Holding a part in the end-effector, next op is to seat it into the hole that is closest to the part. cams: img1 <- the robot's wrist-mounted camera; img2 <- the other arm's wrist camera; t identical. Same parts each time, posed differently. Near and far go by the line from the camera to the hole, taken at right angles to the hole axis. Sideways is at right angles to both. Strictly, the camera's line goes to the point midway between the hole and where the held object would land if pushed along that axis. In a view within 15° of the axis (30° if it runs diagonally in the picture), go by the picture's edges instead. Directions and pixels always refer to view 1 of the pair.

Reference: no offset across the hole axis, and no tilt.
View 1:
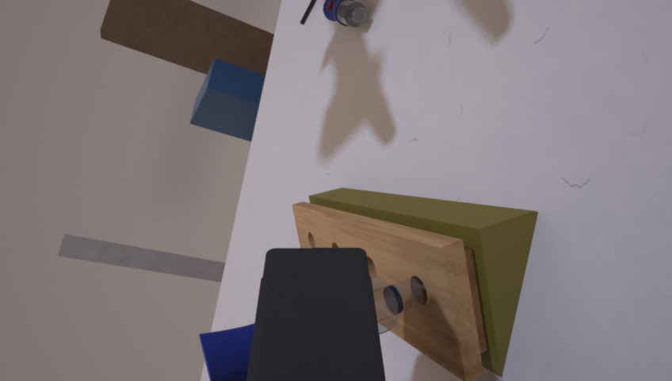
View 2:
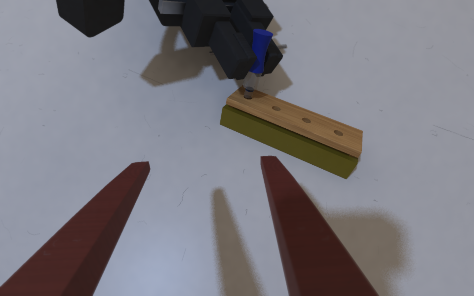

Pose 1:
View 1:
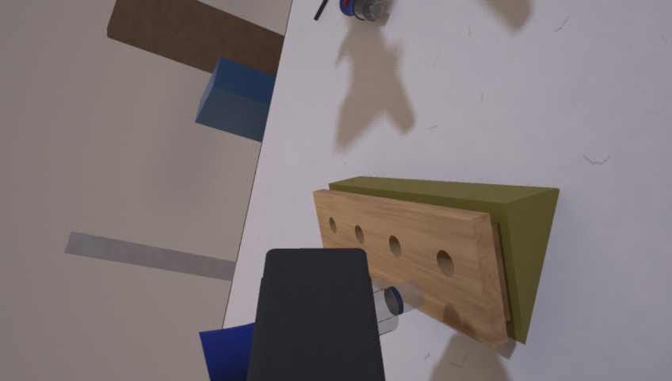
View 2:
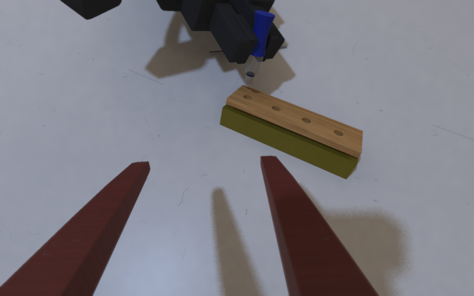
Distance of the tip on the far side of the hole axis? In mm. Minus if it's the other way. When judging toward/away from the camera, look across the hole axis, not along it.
-1.6

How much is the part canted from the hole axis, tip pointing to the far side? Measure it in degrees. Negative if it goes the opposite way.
0

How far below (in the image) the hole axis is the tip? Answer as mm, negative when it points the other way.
4.3

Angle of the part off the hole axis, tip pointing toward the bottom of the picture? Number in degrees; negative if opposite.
1

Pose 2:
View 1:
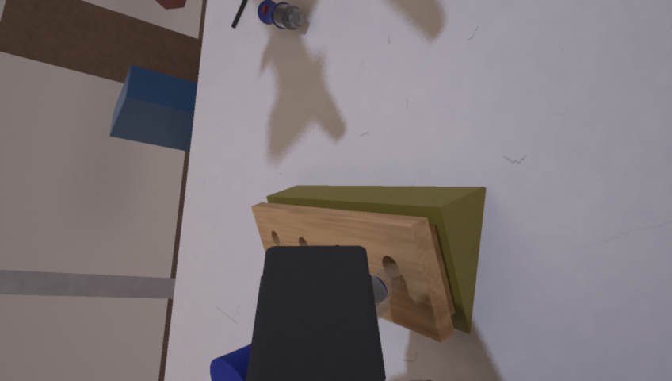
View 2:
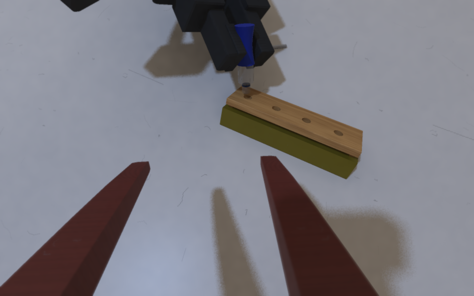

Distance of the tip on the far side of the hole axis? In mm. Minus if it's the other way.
-1.7

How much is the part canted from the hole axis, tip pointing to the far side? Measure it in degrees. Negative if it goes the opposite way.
13

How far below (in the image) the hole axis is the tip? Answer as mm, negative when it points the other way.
2.3

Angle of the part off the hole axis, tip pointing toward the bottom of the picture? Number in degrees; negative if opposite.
-5

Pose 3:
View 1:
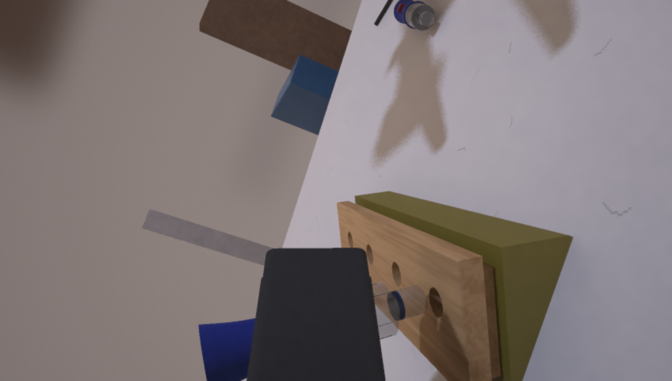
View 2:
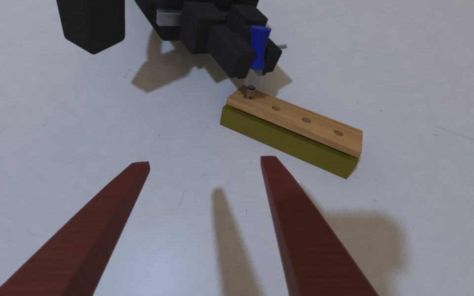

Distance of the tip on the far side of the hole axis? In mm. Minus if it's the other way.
1.3

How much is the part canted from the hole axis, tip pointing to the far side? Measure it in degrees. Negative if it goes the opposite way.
4

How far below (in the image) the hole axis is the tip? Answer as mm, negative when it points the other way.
-1.5

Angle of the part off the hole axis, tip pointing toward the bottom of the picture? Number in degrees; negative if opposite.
-4

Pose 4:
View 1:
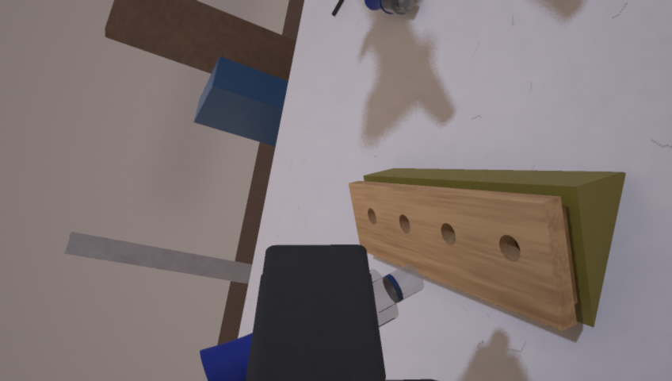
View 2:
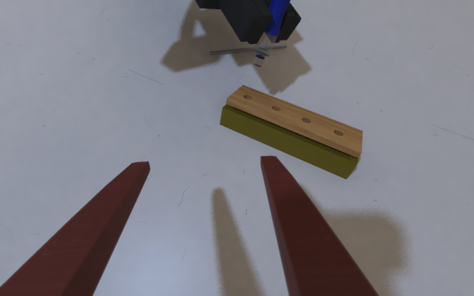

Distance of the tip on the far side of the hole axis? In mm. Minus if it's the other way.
1.1

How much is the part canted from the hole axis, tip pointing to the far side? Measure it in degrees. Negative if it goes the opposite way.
-7

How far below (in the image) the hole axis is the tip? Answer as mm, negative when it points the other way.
-1.3

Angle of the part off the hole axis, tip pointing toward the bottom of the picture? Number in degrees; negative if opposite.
-7
